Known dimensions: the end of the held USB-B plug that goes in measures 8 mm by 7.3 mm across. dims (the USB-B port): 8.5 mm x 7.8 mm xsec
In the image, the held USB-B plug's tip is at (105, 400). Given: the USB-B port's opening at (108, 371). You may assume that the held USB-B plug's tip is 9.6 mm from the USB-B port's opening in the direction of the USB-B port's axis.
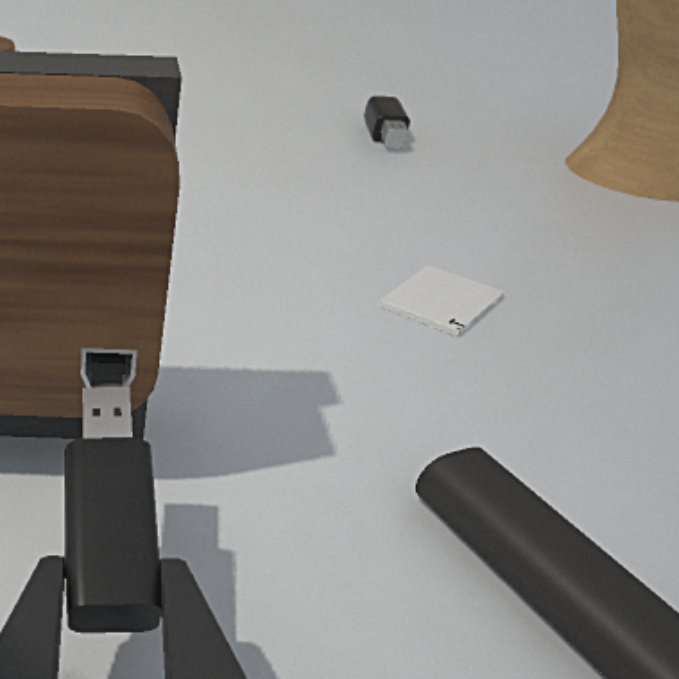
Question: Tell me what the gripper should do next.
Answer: Swing the held USB-B plug's back end 14° toward the camera, pivoting on its tip. Then slide it straight in.

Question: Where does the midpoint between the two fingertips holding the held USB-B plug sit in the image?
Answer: (112, 565)

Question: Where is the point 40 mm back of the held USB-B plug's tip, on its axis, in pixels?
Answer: (113, 611)

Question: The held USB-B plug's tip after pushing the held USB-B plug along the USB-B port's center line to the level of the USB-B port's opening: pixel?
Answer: (105, 369)

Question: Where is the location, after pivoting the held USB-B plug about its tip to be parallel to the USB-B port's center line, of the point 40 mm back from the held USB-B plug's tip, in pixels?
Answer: (104, 573)

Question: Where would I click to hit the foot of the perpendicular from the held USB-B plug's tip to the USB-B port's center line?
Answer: (108, 402)
